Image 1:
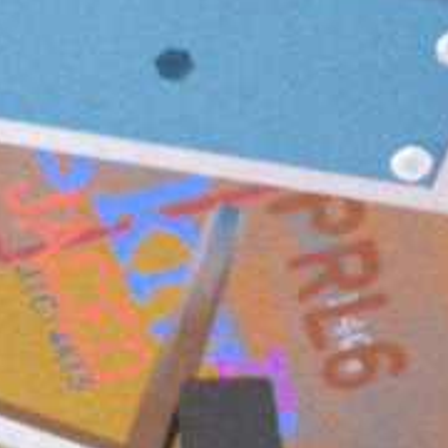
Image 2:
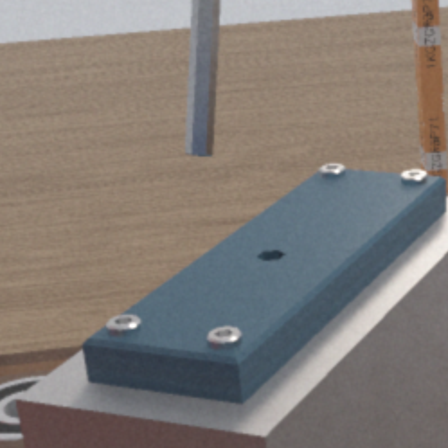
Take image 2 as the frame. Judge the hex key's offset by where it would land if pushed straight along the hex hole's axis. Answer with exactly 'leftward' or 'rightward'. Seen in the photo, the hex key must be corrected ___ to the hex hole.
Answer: rightward

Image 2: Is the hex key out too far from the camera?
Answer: No

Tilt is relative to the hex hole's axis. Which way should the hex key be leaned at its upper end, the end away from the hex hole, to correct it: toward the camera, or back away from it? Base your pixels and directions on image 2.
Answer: Toward the camera

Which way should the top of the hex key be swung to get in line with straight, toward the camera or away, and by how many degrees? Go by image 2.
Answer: Toward the camera, 13°

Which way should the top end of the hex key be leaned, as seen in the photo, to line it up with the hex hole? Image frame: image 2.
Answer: Left
